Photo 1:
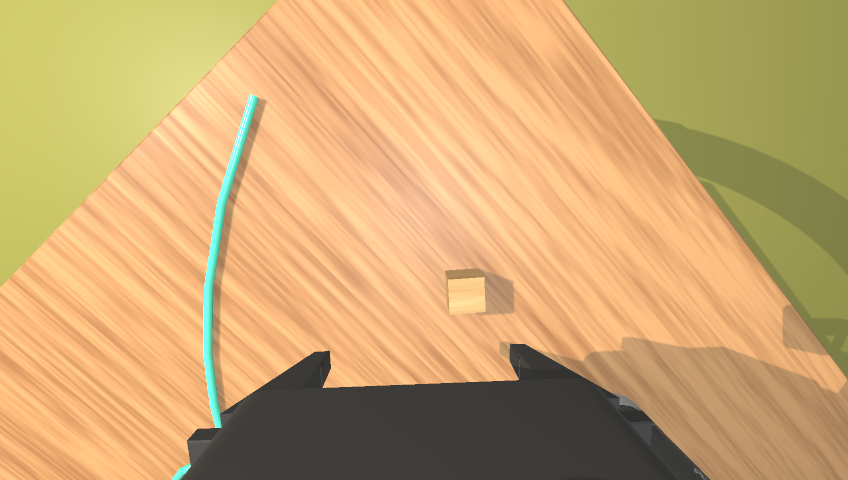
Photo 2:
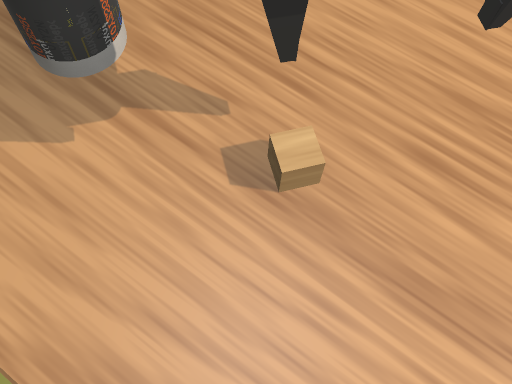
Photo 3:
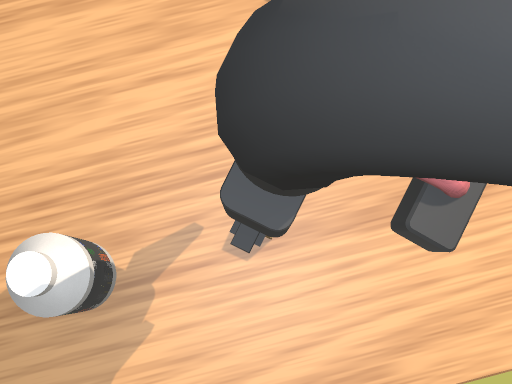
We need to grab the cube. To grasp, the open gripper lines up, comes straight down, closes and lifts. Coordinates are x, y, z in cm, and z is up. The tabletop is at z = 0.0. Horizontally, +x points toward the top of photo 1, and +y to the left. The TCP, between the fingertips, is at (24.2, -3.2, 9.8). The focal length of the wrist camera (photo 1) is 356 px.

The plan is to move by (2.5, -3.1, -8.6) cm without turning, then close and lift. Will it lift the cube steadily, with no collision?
No
